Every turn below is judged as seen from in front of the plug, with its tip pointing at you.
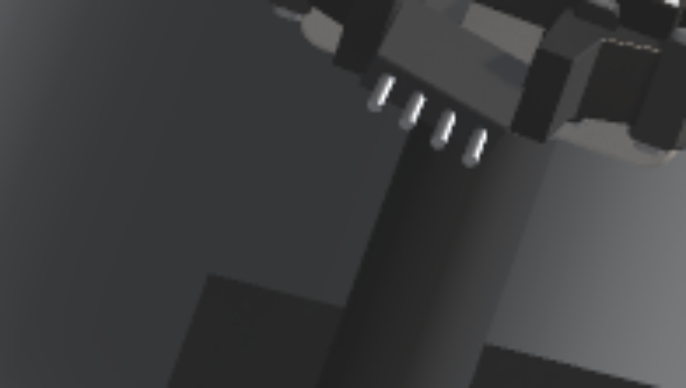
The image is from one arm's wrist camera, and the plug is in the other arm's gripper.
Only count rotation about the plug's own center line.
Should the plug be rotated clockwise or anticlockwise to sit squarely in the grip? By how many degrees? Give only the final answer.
anticlockwise, 13°
